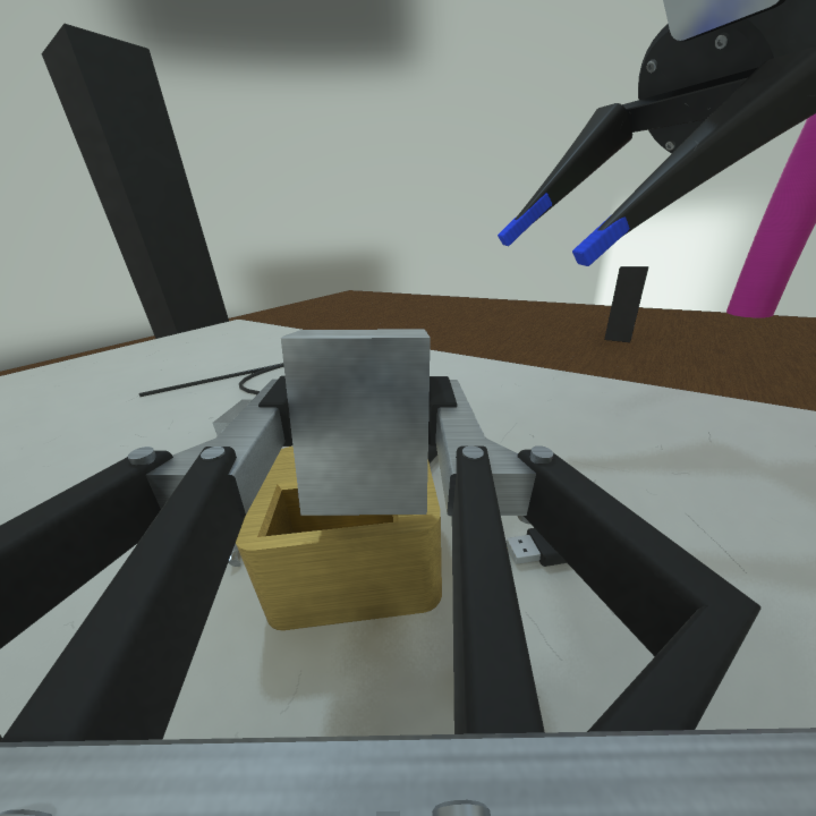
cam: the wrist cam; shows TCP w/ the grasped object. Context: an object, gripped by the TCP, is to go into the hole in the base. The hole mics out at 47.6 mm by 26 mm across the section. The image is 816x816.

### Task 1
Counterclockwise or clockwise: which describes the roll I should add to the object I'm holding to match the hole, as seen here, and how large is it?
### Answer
Counterclockwise, 4°.

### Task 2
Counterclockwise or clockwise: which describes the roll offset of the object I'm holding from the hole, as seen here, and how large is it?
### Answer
Clockwise, 4°.

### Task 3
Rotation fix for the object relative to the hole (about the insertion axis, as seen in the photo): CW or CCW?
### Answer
CCW

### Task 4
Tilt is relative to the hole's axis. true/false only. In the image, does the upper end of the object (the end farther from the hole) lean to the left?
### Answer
false

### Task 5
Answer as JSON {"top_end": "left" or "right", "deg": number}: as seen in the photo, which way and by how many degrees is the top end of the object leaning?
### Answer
{"top_end": "right", "deg": 6}

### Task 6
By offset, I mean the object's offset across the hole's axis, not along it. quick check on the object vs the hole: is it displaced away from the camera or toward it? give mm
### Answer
toward the camera, 18 mm

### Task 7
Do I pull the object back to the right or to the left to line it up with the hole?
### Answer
left

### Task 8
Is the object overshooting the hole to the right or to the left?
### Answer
right

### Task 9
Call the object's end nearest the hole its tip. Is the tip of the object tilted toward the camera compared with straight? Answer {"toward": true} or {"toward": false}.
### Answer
{"toward": true}
